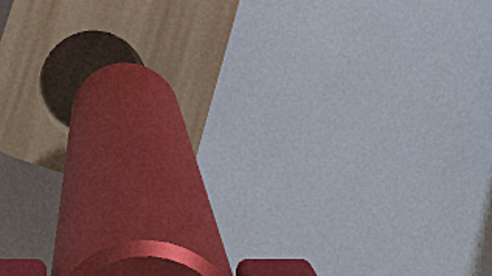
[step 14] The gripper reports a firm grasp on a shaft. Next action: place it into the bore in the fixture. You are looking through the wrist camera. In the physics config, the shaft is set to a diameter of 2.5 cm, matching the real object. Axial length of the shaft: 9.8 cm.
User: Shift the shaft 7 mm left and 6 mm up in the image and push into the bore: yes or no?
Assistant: No. Swing the shaft's rear end 11 degrees up in the image, pivoting on its leading end. Then make that move, and slide it straight in.
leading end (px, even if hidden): [125, 115]
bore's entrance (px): [93, 85]
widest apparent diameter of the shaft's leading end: 97 px
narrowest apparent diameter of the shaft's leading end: 95 px
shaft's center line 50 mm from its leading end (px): [132, 196]
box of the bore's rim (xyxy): [39, 30, 147, 142]

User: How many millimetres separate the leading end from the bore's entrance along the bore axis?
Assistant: Hard to tell from nearly end-on: probably 8 to 31 mm. A look from the side would settle it.
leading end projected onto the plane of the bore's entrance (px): [122, 110]
